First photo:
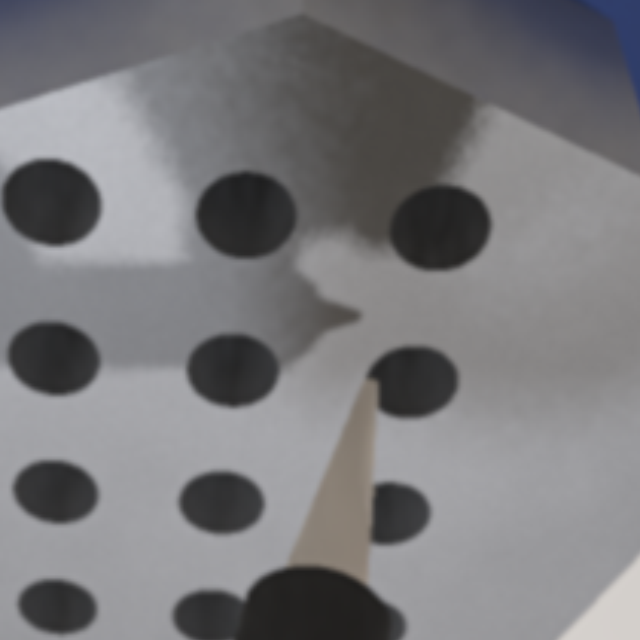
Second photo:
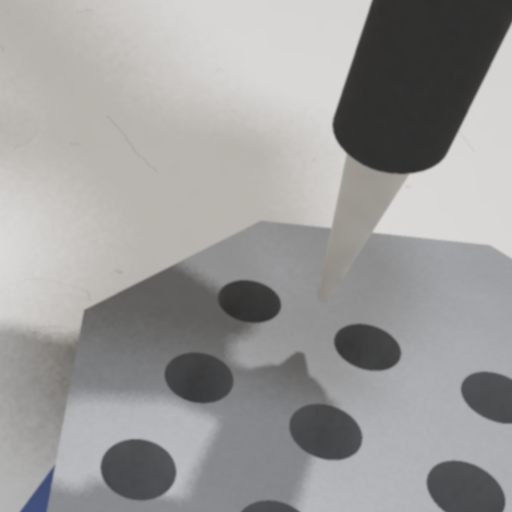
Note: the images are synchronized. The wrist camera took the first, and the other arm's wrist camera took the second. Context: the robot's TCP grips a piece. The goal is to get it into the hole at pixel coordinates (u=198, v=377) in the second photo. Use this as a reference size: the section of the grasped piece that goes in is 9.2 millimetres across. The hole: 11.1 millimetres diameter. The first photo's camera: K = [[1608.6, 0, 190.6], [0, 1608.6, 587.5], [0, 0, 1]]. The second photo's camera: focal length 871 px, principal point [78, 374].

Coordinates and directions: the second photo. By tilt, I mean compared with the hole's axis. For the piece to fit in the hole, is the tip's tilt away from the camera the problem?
Yes

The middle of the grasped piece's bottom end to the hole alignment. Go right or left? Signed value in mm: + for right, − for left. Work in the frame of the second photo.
-15.5

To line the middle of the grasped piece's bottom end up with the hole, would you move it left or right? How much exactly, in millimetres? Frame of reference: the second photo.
left, 15.5 mm

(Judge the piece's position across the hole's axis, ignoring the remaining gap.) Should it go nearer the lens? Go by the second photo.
Yes

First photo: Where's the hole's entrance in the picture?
[246, 216]

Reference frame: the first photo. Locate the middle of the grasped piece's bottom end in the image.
[369, 385]

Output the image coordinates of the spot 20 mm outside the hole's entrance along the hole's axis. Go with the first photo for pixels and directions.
[242, 325]

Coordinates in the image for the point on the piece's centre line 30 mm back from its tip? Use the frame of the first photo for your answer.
[324, 586]

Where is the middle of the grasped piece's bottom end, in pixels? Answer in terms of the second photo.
[323, 297]

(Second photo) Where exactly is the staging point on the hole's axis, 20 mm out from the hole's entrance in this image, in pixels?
[217, 283]

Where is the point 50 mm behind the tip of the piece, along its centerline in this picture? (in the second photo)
[437, 16]

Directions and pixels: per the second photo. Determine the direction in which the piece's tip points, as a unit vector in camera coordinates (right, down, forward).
[-0.01, 0.53, 0.85]

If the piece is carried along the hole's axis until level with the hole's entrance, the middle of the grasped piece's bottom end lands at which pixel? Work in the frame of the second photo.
[305, 351]

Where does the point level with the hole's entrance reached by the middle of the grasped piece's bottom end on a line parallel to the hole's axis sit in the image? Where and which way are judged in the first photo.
[366, 320]
